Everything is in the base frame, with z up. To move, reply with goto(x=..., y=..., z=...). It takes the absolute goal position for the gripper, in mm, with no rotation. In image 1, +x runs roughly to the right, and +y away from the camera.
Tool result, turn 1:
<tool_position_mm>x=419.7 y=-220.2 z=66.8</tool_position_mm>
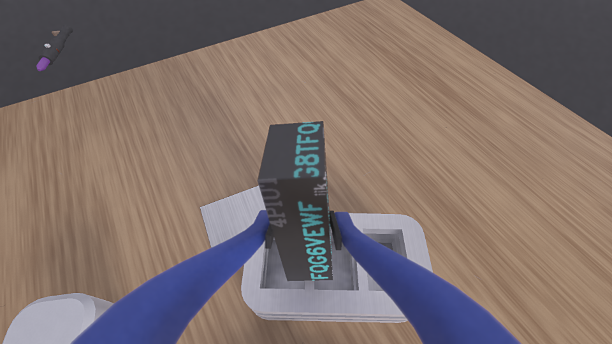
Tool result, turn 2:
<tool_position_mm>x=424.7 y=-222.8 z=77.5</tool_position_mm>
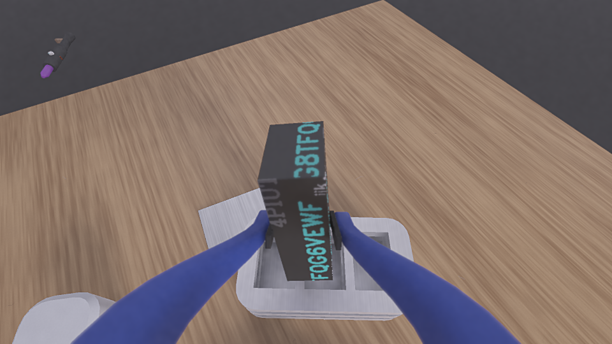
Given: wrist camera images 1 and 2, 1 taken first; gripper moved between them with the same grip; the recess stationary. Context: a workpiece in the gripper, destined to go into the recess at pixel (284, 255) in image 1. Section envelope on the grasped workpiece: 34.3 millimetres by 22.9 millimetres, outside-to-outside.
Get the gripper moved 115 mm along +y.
goto(x=424.7, y=-107.8, z=77.5)
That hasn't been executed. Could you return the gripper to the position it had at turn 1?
goto(x=419.7, y=-220.2, z=66.8)
